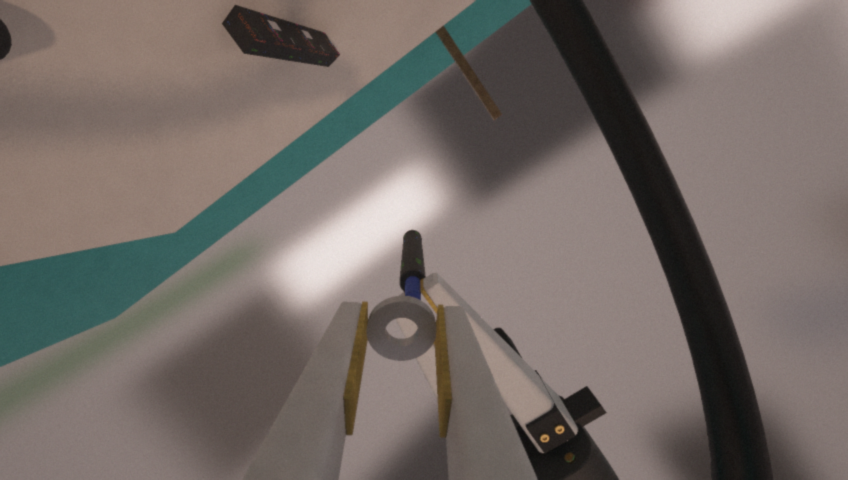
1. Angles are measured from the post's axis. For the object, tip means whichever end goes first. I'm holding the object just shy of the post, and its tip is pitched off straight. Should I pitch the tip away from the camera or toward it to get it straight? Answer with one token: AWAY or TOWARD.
AWAY
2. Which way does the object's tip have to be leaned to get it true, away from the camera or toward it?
Away
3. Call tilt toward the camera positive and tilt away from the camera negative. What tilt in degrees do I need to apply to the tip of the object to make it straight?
-7°
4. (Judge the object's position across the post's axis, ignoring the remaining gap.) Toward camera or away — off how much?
2.3 mm toward the camera.
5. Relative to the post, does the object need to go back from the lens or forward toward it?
Back from the lens, 2.3 mm.
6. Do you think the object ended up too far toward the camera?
Yes
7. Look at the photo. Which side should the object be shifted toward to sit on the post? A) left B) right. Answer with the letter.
B
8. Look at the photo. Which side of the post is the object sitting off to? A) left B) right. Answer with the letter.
A
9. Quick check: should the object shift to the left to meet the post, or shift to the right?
It should shift to the right.
